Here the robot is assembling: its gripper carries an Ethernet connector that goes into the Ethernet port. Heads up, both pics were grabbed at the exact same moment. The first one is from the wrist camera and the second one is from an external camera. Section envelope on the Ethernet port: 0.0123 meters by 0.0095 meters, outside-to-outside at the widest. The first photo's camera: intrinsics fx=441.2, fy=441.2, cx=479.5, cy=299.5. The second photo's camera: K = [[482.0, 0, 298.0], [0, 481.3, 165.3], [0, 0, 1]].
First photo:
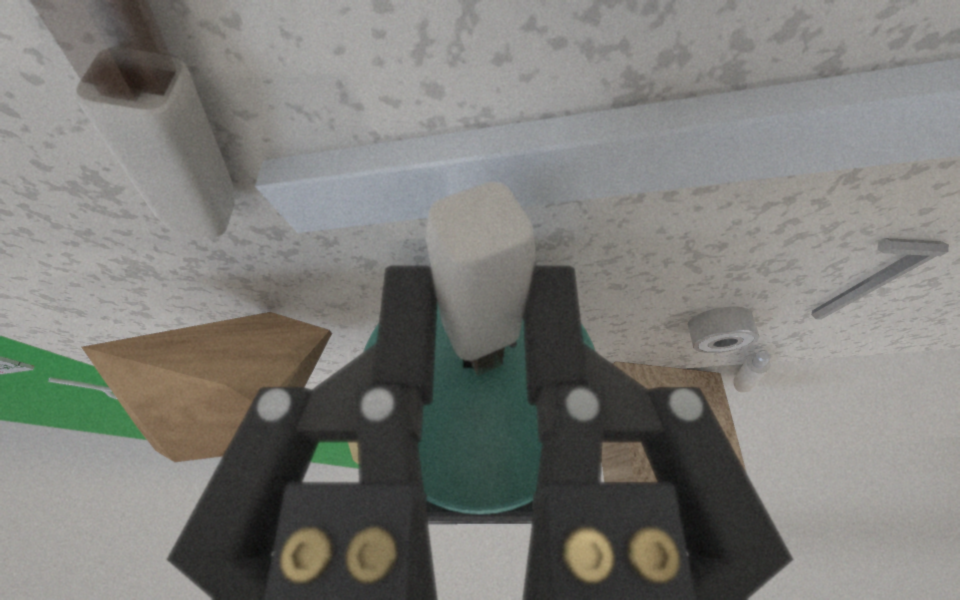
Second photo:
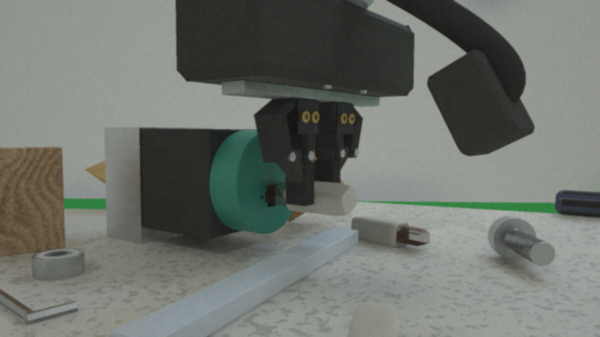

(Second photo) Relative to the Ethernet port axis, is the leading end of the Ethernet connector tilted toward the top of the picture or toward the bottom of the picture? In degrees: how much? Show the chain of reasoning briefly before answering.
Leading end at (271, 192)
50 mm back along its center line: (347, 200)
If it were straight, that would be at (349, 200)
The difference has a component of 0.4 px toward the bottom of the picture
At about 1.98 px/mm, that's 0.4 / 1.98 = 0.2 mm
Its tail end leans asin(0.2 / 50) = 0° that way
Final answer: 0 deg
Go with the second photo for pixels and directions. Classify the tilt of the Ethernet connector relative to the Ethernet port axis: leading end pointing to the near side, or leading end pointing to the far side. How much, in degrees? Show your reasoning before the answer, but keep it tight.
Leading end at (271, 192)
50 mm back along its center line: (347, 200)
If it were straight, that would be at (349, 200)
The difference has a component of 1.3 px to the near side
At about 0.96 px/mm, that's 1.3 / 0.96 = 1.4 mm
Its tail end leans asin(1.4 / 50) = 2° that way, so its leading end points to the far side
Final answer: 2 deg to the far side
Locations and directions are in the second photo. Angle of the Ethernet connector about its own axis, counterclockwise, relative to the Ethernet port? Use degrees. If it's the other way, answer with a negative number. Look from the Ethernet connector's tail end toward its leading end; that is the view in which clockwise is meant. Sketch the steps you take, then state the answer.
Across its leading end, its midline runs from (268, 184) to (274, 201)
Matched to the Ethernet port, that would run from (271, 182) to (271, 203)
So it's rolled about 25° counterclockwise
Final answer: 25
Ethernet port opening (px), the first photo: (477, 344)
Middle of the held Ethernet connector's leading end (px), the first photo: (480, 350)
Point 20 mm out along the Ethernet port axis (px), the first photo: (474, 308)
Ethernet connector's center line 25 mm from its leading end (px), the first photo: (480, 303)
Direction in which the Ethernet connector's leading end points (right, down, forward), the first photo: [0.00, 0.46, 0.89]
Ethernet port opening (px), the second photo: (271, 195)
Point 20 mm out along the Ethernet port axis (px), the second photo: (300, 198)
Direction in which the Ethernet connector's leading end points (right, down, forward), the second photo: [-0.80, -0.04, 0.60]
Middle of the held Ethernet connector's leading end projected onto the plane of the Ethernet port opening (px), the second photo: (270, 192)
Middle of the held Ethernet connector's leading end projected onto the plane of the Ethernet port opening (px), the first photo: (480, 350)
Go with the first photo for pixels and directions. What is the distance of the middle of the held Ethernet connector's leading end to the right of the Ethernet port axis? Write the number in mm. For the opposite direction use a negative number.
0.5
